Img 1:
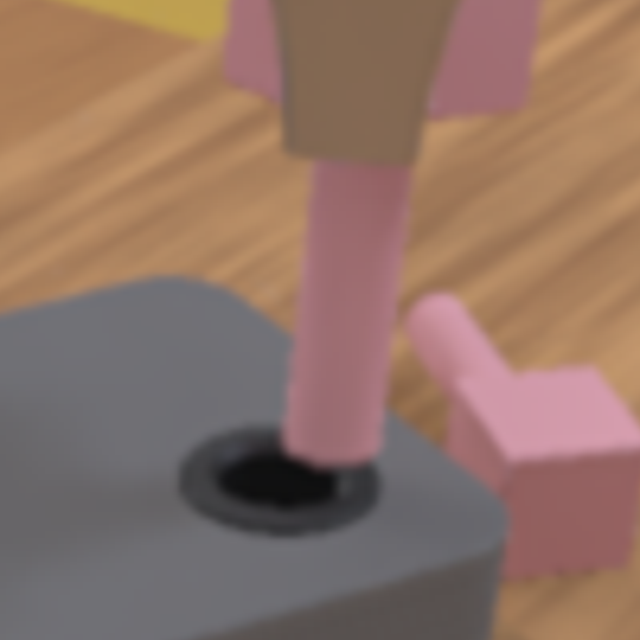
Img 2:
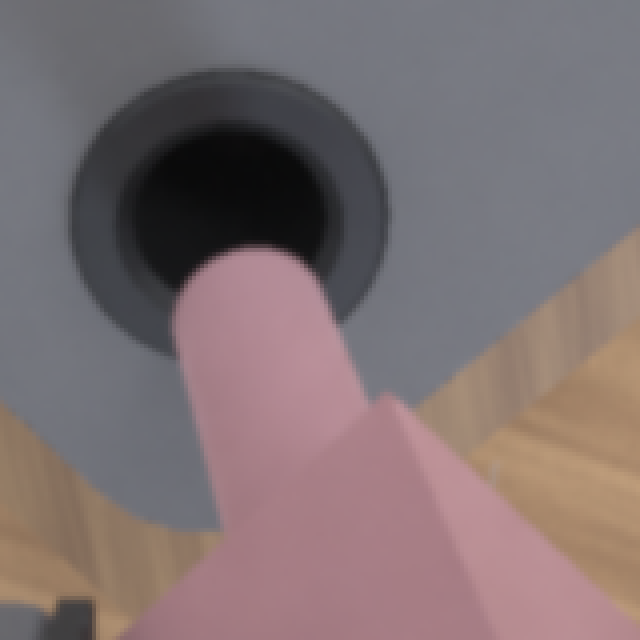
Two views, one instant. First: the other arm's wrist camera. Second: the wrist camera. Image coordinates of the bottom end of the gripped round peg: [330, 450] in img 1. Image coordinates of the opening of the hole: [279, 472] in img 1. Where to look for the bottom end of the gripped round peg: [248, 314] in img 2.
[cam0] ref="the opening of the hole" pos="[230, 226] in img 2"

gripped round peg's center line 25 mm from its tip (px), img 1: [361, 181]
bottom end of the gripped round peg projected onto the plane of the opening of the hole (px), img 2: [248, 294]
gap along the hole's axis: 2.5 mm
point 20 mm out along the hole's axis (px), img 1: [296, 276]
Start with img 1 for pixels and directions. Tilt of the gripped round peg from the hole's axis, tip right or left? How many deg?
left, 0.8 degrees
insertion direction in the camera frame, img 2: [-0.09, -0.28, 0.96]
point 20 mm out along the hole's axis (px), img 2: [224, 403]
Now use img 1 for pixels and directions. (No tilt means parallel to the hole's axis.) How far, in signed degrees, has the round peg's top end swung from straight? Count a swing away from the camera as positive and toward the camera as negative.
+9.0°
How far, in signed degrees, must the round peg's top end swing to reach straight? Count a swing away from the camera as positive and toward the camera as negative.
-9.0°
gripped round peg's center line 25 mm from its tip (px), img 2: [331, 563]
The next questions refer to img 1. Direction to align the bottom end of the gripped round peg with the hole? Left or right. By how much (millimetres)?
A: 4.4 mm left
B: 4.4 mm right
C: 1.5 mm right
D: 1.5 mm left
A
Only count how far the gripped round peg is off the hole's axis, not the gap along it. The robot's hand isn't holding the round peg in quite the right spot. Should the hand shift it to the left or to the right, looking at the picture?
It should shift it to the left.
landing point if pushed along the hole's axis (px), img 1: [328, 473]
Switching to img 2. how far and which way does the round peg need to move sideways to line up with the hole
1.2 mm left
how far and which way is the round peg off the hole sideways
1.2 mm right
